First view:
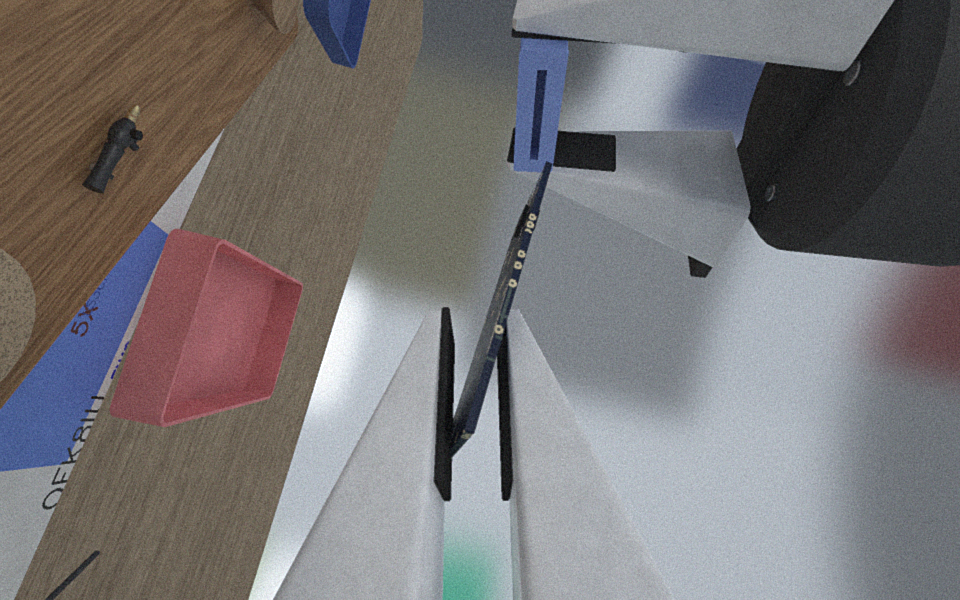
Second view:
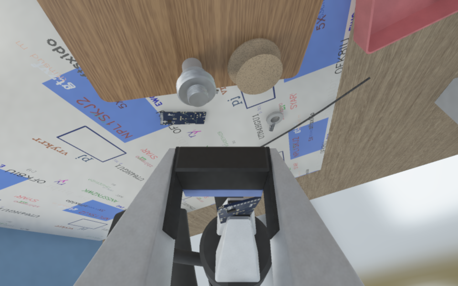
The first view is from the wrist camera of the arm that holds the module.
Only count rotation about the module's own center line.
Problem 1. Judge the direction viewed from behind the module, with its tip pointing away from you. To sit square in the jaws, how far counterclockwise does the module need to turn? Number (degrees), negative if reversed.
15
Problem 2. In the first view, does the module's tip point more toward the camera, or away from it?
Away
